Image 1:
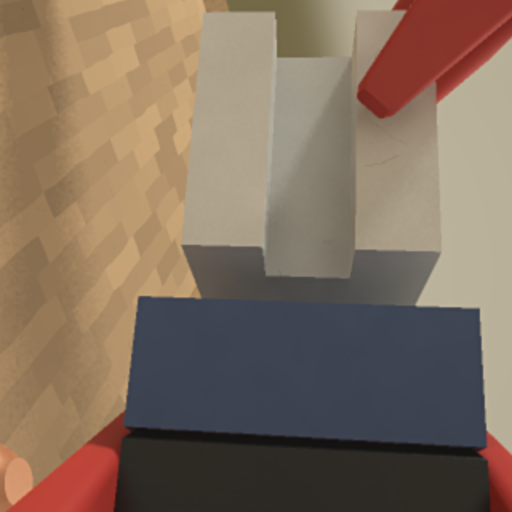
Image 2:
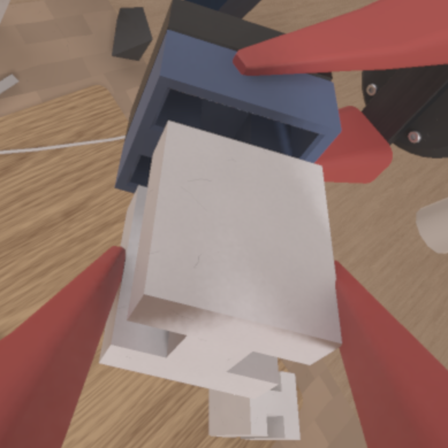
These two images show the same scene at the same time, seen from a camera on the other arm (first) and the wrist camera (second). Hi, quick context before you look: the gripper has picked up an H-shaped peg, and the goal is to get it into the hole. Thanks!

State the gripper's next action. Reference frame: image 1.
It's lined up and straight, so guide it straight in.

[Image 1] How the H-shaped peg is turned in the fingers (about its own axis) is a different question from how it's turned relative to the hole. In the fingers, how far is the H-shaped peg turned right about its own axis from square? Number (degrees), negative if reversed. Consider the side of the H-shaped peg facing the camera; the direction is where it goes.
-21

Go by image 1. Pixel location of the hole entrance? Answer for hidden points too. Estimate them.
(302, 345)

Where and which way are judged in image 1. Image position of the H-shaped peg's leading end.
(306, 290)

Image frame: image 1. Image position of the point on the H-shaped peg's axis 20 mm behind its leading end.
(309, 191)

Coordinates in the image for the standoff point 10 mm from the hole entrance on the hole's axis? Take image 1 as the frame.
(304, 292)

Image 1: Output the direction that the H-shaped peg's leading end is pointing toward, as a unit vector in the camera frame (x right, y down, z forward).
[-0.07, 0.94, -0.34]

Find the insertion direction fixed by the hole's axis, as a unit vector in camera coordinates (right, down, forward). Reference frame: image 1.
[-0.07, 0.94, -0.34]

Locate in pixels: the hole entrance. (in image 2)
(216, 162)

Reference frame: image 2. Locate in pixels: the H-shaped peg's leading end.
(216, 190)

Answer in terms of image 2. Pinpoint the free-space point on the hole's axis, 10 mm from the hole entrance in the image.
(214, 189)

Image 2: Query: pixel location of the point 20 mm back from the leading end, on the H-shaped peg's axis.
(212, 253)

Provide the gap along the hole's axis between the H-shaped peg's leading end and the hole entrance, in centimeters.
1.03

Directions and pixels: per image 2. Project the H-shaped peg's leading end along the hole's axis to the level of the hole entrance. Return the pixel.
(217, 161)

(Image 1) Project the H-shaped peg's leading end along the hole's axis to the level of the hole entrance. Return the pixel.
(305, 345)
